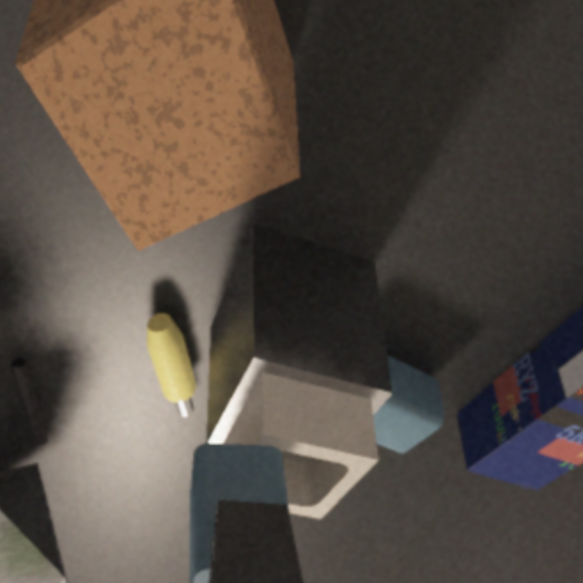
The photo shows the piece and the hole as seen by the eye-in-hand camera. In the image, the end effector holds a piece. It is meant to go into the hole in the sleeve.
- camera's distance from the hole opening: 14.7 cm
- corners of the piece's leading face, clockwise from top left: [194, 442], [285, 446], [269, 506], [188, 502]
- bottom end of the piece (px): [234, 476]
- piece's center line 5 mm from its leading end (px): [235, 492]
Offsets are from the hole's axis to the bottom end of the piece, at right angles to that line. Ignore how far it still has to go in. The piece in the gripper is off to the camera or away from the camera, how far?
To the camera, 6 mm.
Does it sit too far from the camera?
No.
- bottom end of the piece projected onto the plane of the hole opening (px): [234, 468]
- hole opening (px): [294, 481]
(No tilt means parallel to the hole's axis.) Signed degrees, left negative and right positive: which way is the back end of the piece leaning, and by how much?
+4°
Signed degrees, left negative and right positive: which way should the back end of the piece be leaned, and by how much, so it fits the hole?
-4°
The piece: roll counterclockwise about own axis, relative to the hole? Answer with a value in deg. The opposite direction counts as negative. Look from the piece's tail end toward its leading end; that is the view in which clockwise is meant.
13
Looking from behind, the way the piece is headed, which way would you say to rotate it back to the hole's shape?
Clockwise.
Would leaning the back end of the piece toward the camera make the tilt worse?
Yes
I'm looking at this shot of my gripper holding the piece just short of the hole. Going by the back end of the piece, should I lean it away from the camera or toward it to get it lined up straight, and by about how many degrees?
Away from the camera, 10°
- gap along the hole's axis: 2 mm
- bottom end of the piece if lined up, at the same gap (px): [295, 488]
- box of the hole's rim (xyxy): [240, 448, 354, 509]
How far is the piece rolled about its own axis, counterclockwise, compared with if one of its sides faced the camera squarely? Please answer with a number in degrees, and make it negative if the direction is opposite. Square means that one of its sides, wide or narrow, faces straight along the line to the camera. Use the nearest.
-9
